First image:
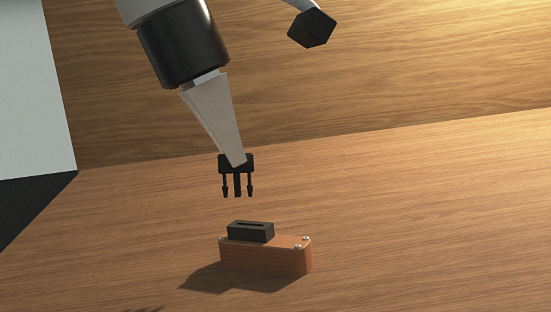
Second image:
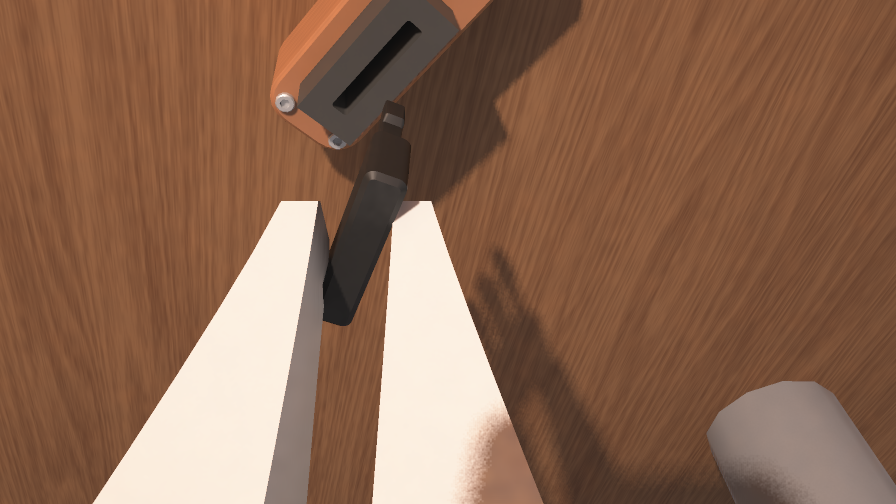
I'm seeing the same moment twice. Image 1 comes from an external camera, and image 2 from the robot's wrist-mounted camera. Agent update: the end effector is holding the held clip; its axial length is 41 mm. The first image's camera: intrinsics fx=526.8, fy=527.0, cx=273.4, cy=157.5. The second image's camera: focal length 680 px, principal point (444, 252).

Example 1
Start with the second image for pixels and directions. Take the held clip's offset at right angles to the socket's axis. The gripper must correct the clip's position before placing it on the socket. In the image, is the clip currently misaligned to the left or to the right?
To the left
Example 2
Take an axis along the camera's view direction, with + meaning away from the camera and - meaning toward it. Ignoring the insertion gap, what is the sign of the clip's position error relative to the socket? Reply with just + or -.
+
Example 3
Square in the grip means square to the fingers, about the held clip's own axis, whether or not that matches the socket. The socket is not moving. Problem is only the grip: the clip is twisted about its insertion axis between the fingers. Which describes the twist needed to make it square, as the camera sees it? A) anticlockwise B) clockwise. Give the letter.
A
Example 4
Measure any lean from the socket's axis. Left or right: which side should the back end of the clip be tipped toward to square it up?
Right
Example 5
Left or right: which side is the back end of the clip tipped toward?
Left
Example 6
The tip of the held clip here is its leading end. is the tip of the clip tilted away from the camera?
yes
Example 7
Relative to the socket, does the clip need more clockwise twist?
Yes.
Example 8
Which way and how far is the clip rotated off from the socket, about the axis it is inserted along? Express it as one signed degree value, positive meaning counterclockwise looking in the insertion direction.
+22°
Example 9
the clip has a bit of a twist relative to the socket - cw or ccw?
ccw
